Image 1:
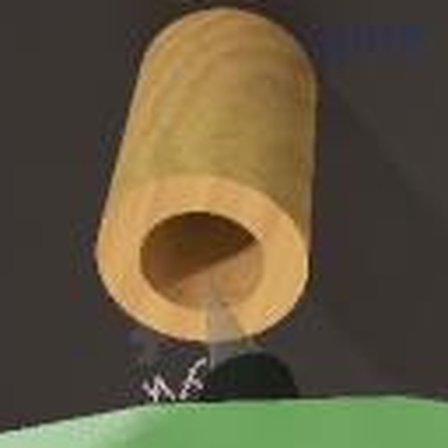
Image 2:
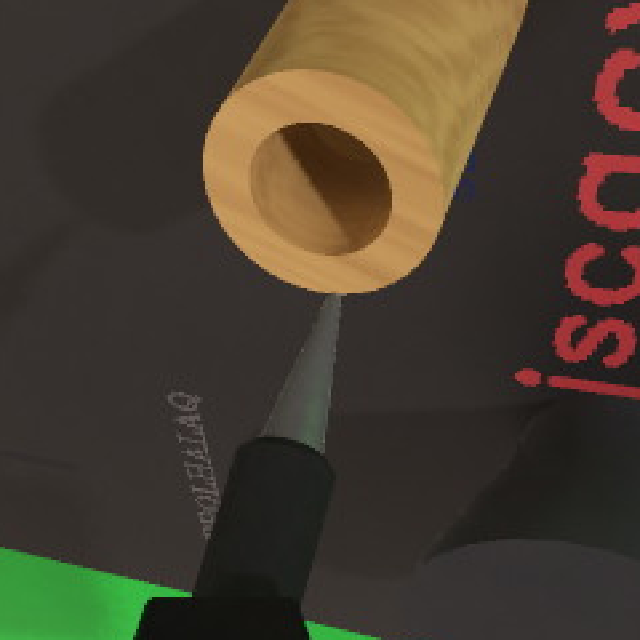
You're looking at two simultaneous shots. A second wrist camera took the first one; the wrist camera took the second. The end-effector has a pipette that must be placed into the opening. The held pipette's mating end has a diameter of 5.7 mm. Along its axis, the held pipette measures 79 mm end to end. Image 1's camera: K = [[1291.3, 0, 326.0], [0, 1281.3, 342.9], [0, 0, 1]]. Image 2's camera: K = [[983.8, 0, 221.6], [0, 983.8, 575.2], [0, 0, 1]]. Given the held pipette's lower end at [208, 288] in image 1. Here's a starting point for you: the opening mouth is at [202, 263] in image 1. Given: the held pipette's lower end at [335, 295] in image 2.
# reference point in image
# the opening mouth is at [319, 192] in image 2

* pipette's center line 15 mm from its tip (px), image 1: [243, 381]
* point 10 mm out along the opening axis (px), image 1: [193, 322]
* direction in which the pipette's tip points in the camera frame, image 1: [-0.28, -0.60, 0.75]
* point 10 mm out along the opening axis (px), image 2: [283, 262]
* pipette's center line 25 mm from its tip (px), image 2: [257, 562]
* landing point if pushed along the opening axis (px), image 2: [369, 220]
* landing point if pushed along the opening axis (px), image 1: [217, 226]

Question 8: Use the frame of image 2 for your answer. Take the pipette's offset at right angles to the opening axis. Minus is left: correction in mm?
-5.2 mm

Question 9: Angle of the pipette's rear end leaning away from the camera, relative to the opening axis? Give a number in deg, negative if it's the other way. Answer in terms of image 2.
15

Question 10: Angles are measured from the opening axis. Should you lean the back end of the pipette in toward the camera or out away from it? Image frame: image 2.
toward

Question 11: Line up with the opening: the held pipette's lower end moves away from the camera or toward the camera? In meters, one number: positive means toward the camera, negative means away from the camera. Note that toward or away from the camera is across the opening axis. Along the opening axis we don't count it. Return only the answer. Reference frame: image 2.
0.0002

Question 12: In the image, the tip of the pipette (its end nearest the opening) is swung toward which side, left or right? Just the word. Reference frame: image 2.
left
